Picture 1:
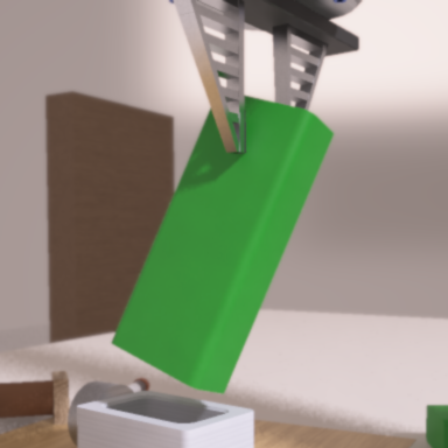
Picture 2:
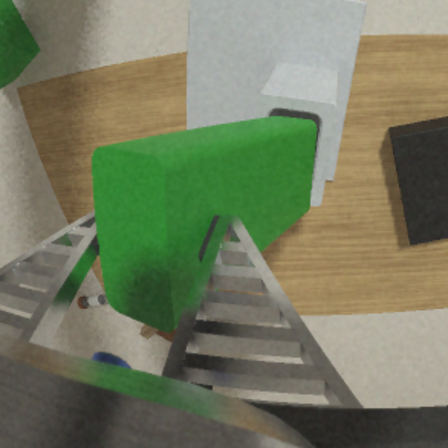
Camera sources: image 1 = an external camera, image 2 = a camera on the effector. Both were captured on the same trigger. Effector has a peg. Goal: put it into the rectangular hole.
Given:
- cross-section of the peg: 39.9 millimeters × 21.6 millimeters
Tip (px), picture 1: [167, 367]
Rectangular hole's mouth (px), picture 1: [163, 408]
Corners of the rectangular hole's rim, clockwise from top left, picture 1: [99, 405], [145, 394], [231, 410], [185, 424]
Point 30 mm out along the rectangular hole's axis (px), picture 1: [163, 321]
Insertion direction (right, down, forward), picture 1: [0.00, 1.00, 0.05]
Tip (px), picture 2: [288, 165]
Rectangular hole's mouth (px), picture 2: [290, 154]
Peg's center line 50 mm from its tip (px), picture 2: [229, 193]
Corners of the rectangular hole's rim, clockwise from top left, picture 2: [269, 108], [321, 115], [309, 195], [263, 188]
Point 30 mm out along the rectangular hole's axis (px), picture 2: [281, 189]
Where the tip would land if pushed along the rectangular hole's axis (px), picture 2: [292, 149]
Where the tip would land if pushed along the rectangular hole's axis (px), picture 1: [167, 409]

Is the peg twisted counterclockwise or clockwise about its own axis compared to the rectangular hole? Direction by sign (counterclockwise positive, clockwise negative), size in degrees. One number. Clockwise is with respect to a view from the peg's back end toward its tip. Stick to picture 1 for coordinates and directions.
6

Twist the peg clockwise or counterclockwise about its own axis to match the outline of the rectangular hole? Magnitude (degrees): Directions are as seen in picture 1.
Clockwise, 6 degrees

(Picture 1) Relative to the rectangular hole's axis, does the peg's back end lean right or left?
Right

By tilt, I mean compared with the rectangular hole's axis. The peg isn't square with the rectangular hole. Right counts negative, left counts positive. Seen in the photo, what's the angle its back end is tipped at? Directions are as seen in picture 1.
-23°

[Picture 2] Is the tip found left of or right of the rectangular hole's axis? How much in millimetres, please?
Right, 0.5 mm

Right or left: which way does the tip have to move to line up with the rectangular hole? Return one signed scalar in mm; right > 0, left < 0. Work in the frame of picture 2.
-0.5

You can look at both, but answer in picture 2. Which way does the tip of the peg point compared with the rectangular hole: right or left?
Right

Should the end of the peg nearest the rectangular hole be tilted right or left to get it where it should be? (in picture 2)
left
